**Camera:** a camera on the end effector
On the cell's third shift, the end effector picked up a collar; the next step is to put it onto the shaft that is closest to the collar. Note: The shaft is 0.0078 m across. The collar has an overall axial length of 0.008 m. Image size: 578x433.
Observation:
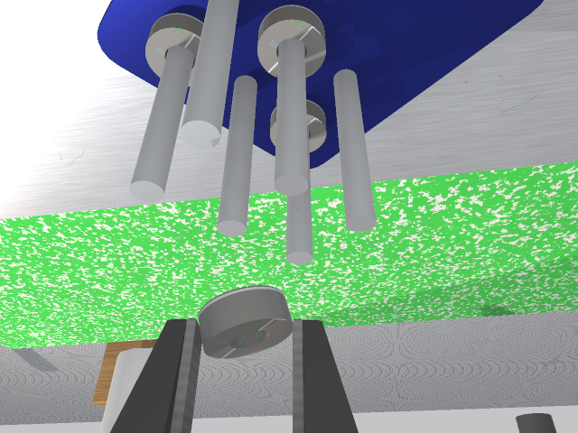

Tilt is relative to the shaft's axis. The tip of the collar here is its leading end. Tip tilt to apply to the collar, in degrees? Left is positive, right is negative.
-16°

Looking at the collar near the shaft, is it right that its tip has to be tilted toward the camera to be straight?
Yes

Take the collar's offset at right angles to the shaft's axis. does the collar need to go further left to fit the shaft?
yes

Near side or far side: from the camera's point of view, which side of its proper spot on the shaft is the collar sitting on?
Near side

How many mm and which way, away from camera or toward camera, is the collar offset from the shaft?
1.3 mm toward the camera.
